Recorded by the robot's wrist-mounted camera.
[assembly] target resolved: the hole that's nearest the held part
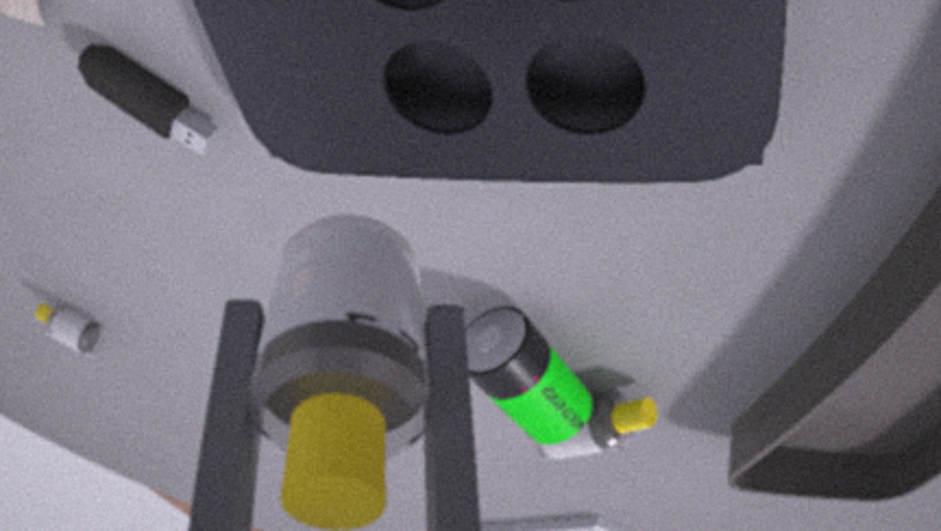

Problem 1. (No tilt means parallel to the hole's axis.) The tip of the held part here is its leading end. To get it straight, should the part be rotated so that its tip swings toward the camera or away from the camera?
Toward the camera

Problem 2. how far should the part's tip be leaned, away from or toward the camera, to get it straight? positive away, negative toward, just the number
-25°

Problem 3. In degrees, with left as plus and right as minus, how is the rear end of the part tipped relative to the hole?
-12°
